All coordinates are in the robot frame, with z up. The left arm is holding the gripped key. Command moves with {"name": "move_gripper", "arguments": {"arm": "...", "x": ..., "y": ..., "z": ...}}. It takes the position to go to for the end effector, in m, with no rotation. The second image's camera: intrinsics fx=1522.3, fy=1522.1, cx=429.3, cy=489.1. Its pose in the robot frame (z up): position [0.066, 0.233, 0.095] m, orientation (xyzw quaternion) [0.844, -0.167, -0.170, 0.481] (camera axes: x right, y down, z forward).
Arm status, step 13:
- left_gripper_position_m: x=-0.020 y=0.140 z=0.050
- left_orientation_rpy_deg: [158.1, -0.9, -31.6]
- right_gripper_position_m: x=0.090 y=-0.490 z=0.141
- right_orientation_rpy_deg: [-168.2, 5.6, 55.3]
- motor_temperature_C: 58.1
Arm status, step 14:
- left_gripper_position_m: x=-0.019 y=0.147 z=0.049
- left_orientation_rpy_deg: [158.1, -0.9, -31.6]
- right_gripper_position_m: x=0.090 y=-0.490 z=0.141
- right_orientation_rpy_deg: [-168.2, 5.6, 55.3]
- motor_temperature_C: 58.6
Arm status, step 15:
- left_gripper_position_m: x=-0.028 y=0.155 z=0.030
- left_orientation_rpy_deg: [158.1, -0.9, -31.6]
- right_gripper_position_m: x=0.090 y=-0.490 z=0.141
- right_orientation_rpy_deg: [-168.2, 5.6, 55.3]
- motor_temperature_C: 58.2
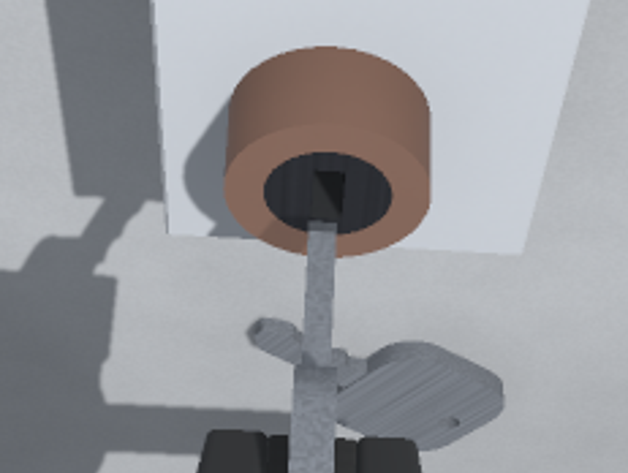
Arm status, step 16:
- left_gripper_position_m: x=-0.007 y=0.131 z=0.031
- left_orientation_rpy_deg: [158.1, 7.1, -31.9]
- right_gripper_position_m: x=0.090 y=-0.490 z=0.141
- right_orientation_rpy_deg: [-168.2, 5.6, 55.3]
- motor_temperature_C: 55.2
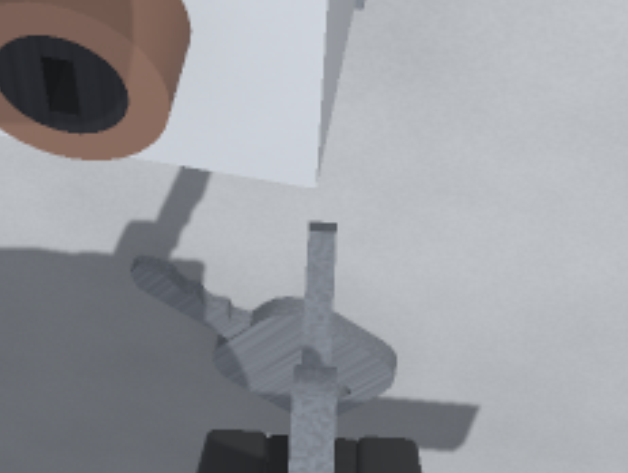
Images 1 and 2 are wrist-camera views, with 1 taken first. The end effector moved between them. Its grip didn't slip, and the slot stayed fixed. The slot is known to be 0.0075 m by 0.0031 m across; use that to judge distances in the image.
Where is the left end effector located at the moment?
x=-0.007 y=0.131 z=0.031
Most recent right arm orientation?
[-168.2, 5.6, 55.3]
